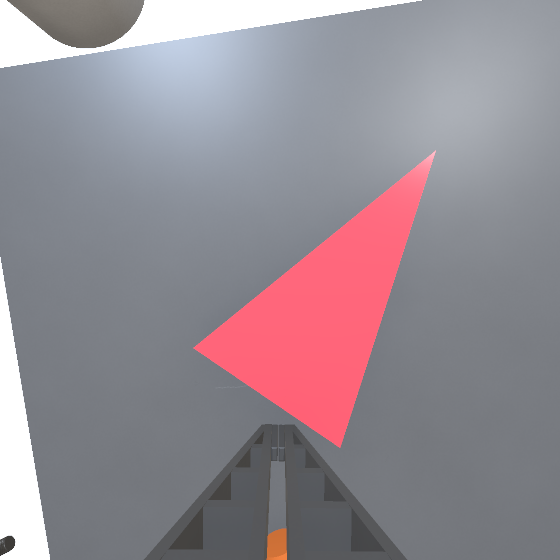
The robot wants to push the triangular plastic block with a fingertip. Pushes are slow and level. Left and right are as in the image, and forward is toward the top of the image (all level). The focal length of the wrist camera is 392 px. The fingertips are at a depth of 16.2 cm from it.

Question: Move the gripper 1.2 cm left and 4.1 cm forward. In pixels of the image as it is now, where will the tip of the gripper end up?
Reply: [250, 330]

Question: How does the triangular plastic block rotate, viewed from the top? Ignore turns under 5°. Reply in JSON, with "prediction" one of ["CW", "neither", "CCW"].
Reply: {"prediction": "CW"}
